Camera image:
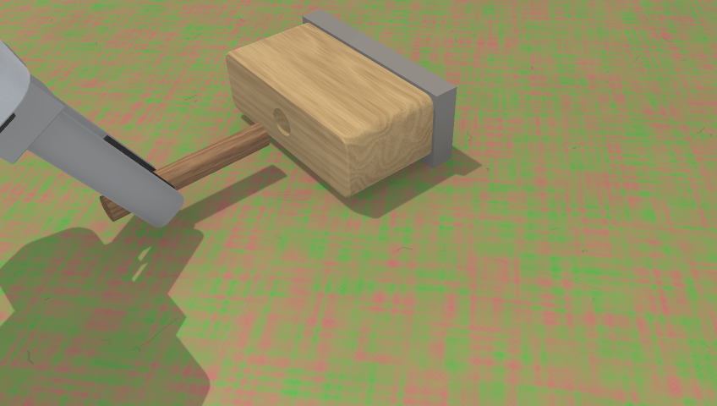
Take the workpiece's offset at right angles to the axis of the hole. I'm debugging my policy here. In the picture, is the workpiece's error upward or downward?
Downward
